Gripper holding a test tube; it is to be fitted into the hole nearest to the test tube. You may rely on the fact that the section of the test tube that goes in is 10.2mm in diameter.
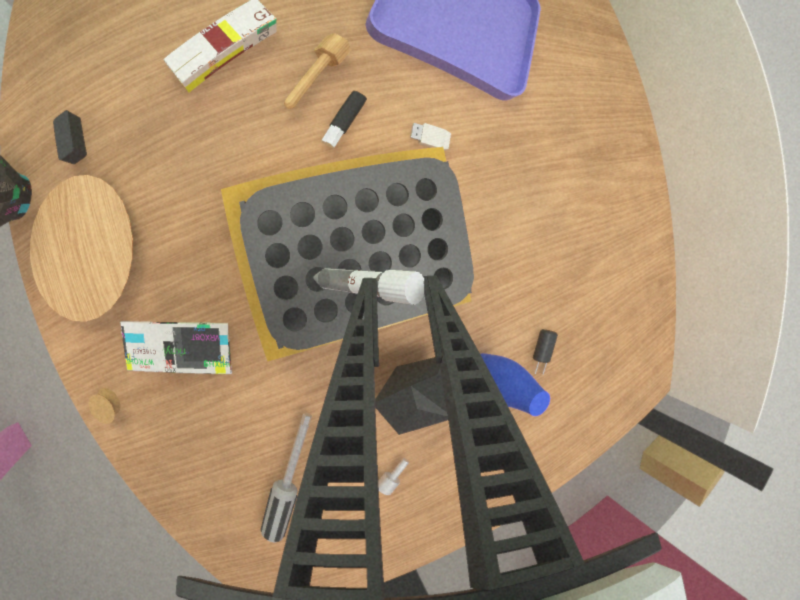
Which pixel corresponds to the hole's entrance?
(317, 279)
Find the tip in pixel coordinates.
(315, 277)
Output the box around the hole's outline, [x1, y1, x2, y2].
[305, 267, 330, 291]
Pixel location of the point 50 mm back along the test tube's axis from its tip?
(384, 284)
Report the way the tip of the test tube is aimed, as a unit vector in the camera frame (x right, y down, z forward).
[-0.76, -0.11, 0.65]
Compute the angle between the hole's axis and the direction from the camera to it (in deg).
8°
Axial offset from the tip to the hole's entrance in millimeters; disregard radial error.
Hard to tell when looking along the axis: about 3 to 24 mm. A look from the side would help.
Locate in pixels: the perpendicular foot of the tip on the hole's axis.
(319, 282)
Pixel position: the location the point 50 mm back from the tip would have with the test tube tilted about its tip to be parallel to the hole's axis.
(324, 292)
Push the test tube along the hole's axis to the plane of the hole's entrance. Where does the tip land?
(313, 274)
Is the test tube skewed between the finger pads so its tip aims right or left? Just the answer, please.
left
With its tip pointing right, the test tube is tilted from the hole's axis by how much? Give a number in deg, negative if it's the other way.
-31
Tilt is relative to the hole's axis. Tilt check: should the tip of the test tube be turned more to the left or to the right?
right
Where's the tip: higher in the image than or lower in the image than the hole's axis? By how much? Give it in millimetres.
higher, 2.8 mm
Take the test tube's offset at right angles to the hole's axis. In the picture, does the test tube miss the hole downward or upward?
It misses upward in the picture.
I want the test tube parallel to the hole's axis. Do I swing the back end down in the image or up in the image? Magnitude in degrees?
down, 1°
